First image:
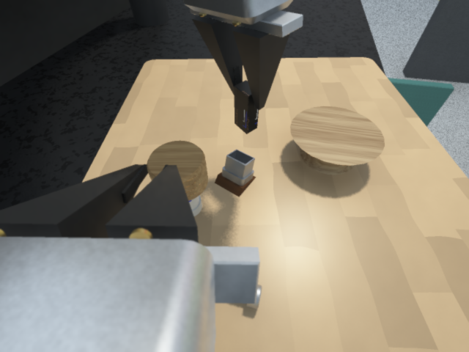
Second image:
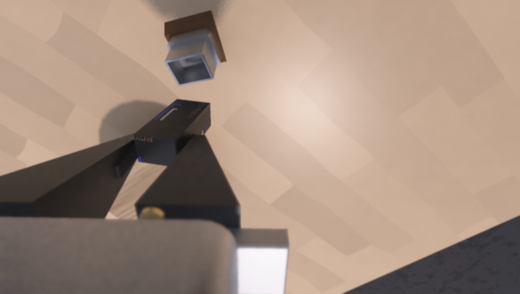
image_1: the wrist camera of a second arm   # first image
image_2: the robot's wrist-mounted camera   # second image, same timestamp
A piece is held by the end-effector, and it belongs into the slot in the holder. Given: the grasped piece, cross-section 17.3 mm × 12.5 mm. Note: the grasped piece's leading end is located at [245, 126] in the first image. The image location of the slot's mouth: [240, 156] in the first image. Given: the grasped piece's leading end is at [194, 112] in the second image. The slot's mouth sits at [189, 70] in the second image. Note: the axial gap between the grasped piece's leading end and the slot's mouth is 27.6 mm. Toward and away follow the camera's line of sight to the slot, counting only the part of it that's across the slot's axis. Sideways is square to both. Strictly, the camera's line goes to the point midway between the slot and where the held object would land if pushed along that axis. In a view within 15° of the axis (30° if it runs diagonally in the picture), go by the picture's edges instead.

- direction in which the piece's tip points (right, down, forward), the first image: [0.01, 0.56, 0.83]
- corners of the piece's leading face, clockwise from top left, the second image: [178, 99], [209, 103], [210, 124], [180, 120]
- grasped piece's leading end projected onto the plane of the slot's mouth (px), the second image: [203, 79]
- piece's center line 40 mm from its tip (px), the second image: [156, 151]

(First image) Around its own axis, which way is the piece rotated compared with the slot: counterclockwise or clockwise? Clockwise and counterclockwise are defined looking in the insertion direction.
clockwise

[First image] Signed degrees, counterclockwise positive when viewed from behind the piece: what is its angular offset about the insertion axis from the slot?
-15.7

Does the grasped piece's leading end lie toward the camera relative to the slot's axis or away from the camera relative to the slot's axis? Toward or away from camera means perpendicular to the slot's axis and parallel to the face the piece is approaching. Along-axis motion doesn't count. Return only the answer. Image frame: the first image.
away

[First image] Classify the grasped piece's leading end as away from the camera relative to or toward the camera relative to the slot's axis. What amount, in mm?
away, 8.8 mm
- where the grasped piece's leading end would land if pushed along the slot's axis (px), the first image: [240, 151]

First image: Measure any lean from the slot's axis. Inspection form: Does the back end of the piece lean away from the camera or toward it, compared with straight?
The back end leans 20.1° toward the camera.

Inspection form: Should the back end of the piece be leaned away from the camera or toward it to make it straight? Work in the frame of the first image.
The back end should be leaned 20.1° away from the camera.

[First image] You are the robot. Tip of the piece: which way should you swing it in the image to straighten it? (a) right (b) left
b

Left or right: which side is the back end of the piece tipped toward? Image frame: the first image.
Left
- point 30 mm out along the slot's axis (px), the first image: [246, 128]
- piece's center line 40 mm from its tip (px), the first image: [247, 88]

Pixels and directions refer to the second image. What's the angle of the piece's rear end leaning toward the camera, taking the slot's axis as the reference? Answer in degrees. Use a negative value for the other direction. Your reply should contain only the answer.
+14.7

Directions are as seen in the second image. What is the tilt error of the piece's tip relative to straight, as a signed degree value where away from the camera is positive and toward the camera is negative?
+14.7°
